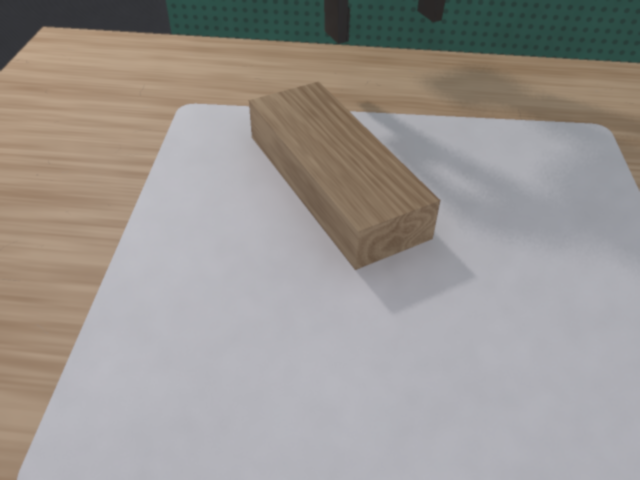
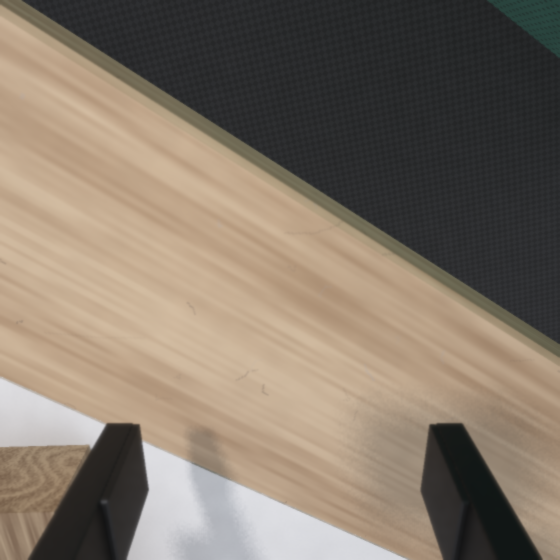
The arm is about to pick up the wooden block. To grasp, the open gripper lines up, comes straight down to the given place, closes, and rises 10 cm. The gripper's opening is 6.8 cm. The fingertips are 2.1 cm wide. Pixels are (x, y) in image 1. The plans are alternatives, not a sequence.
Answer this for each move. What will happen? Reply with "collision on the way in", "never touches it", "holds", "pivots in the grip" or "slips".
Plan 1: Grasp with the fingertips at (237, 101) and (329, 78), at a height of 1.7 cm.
never touches it
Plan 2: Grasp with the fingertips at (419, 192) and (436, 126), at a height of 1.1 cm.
collision on the way in
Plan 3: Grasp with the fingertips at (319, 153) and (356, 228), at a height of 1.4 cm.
collision on the way in
